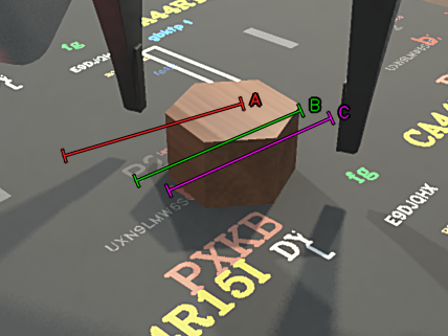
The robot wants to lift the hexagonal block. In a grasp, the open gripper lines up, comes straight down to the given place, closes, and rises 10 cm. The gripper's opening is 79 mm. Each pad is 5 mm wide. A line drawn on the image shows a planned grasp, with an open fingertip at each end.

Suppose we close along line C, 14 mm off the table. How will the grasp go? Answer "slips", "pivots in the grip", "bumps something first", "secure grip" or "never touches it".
secure grip
